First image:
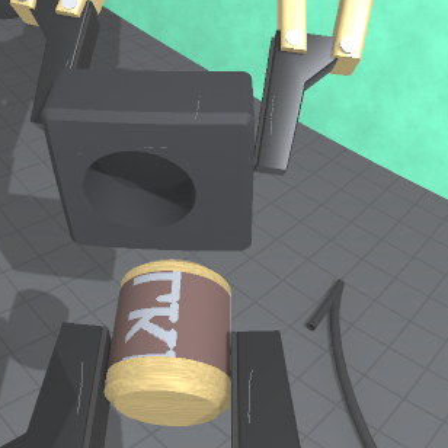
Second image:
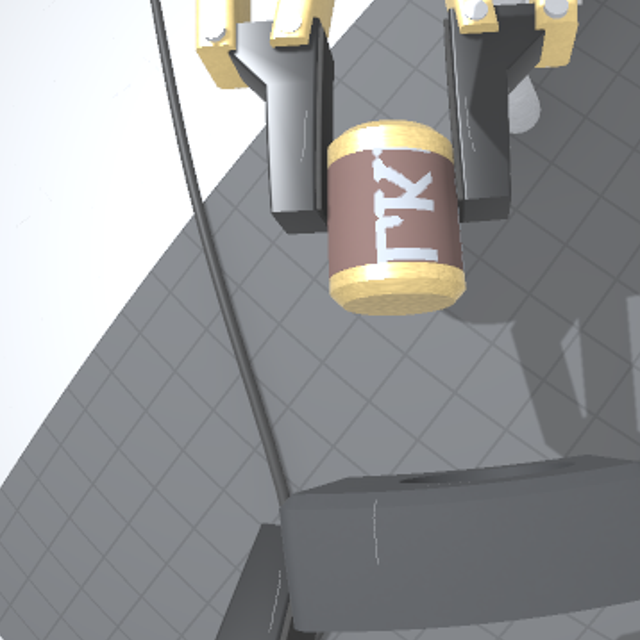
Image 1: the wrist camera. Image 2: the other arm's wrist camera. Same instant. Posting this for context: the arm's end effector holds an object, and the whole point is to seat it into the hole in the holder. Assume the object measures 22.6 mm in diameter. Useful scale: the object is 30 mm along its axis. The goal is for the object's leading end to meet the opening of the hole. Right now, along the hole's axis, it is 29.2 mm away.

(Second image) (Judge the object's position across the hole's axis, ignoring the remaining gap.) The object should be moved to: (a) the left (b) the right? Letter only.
b
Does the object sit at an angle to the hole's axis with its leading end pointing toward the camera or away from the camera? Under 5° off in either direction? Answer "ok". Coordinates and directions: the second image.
ok
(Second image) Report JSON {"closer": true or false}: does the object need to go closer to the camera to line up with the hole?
{"closer": false}
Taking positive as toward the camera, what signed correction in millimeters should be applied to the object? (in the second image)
-1.1 mm
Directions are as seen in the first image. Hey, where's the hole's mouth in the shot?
[138, 192]
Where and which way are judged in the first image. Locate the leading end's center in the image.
[176, 284]
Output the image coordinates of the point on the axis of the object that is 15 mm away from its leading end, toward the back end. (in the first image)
[171, 344]
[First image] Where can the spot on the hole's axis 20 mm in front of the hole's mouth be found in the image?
[128, 253]
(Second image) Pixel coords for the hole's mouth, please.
[487, 473]
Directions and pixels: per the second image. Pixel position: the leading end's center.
[399, 305]
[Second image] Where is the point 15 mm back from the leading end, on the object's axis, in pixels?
[393, 220]
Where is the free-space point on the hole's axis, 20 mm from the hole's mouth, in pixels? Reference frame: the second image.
[472, 355]
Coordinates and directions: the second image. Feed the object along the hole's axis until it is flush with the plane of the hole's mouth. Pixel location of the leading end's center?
[416, 480]
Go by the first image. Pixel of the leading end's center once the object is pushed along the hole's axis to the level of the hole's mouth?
[183, 189]
